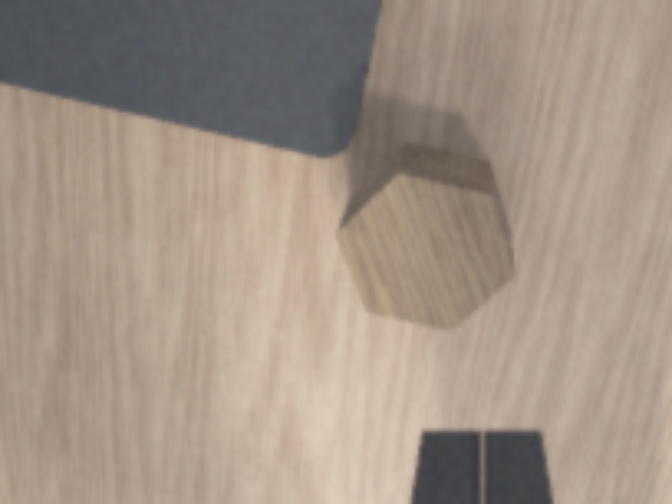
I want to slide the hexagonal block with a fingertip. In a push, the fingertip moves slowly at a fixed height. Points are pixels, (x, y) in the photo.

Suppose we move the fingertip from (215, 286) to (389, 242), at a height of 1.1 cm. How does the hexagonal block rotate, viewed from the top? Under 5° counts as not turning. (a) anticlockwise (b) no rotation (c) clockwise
b
